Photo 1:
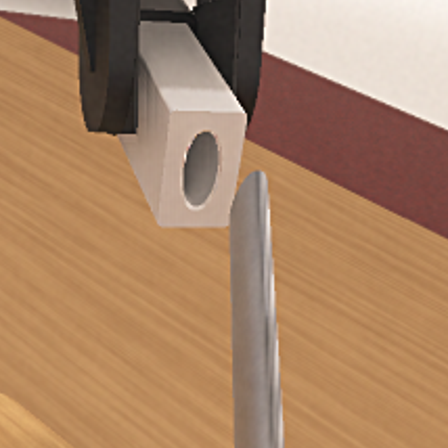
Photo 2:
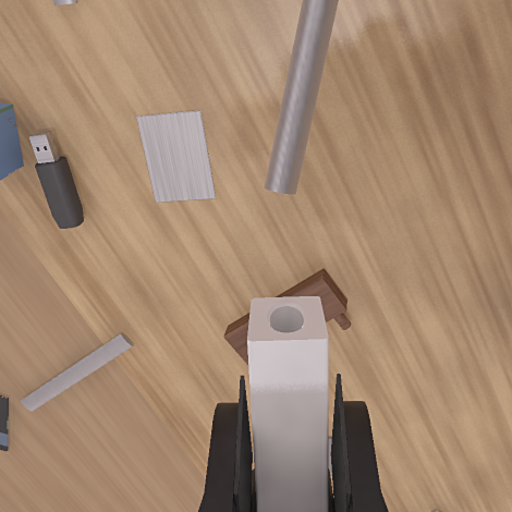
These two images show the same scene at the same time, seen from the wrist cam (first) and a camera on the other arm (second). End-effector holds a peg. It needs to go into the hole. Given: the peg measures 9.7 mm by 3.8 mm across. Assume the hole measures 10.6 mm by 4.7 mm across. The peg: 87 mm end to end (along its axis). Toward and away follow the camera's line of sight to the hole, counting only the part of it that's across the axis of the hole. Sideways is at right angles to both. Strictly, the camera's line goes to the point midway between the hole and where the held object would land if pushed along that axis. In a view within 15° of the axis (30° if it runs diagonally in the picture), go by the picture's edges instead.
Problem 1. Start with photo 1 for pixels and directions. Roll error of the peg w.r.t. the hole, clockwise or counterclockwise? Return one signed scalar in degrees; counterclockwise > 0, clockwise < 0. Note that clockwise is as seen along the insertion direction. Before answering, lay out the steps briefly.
Across its leading end, its midline runs from [232, 201] to [263, 209]
Matched to the hole, that would run from [232, 203] to [264, 207]
So it's rolled about 7° clockwise
So: -7
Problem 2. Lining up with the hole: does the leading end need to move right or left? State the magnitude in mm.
Left, 3.0 mm
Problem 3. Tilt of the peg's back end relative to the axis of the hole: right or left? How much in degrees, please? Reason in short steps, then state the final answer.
Leading end at [248, 205]
30 mm back along its center line: [255, 371]
If it were straight, that would be at [331, 348]
The difference has a component of 77.6 px left
At about 9.97 px/mm, that's 77.6 / 9.97 = 7.8 mm
Its back end leans asin(7.8 / 30) = 15° that way, so its leading end points right
So: Left, 15°
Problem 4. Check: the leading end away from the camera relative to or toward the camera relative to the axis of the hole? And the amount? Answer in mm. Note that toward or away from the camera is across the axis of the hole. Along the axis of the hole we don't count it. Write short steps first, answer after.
Photo 1: leading end at [248, 205], hole at [201, 171]
Photo 2: leading end at [280, 190], hole at [286, 316]
Let g be the gap along the axis, d the offset away from photo 1's camera, and s the offset to the right in photo 1
s ≈ 3.0 mm
In photo 1 it looks 6.1 mm out along the axis: 0.51 g + 0.86 d - 0.02 s = 6.1
In photo 2 it looks 15.2 mm out along the axis: 0.93 g + 0.3 d - 0.21 s = 15.2
Solving: g = 18.2 mm, d = -3.6 mm
So: Toward, 3.6 mm
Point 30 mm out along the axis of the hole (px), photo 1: [267, 292]
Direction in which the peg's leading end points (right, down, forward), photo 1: [-0.01, -0.74, 0.67]
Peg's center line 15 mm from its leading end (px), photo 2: [308, 58]
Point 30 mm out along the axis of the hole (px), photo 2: [280, 84]
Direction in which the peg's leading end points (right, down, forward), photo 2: [-0.21, 0.94, 0.27]
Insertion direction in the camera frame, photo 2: [0.03, 0.92, 0.38]
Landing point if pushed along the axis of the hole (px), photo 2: [284, 329]
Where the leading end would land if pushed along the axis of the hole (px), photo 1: [209, 138]
